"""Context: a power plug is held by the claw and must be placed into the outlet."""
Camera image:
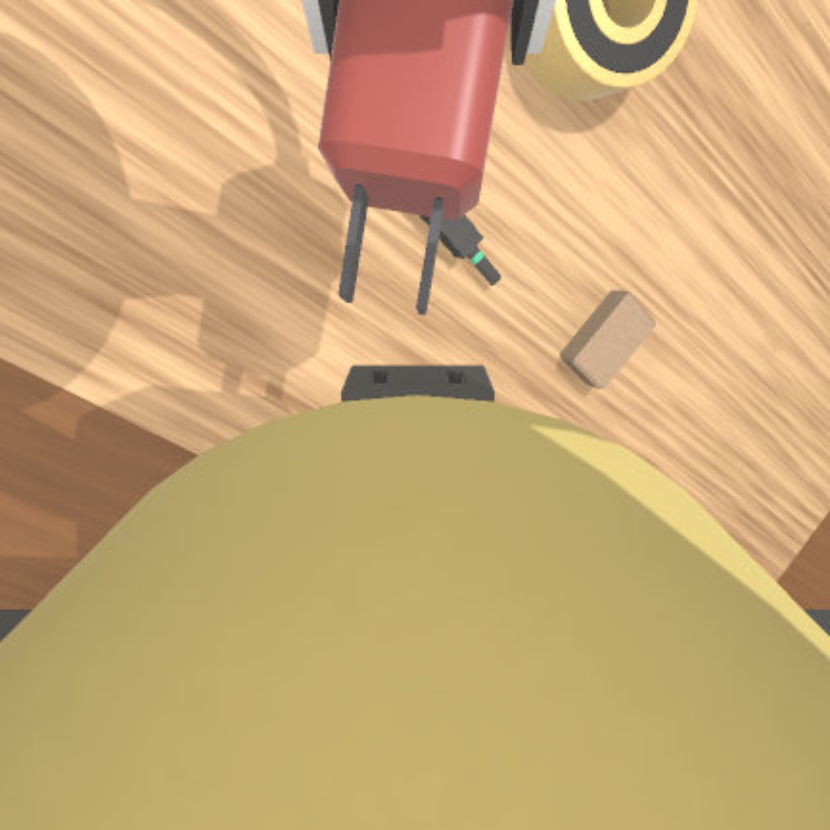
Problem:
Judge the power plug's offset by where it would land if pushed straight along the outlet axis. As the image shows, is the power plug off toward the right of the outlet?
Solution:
No
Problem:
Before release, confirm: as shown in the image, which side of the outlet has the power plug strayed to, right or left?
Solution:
Left
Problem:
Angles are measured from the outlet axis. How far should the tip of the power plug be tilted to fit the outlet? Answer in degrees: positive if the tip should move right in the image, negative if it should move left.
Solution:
+10°
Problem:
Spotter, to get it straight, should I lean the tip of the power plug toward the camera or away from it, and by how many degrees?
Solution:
Away from the camera, 15°
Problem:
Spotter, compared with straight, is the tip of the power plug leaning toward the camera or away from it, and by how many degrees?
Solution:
Toward the camera, 15°
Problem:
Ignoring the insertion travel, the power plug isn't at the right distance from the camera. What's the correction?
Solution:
Bring it closer to the camera.
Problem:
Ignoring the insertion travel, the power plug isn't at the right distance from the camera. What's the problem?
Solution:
It's too far from the camera.
